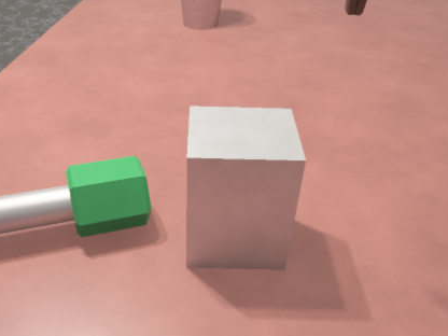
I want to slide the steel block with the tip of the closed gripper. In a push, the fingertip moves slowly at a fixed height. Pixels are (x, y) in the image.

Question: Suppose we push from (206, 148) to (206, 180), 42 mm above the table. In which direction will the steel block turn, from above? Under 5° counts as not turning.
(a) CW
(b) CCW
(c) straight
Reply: b
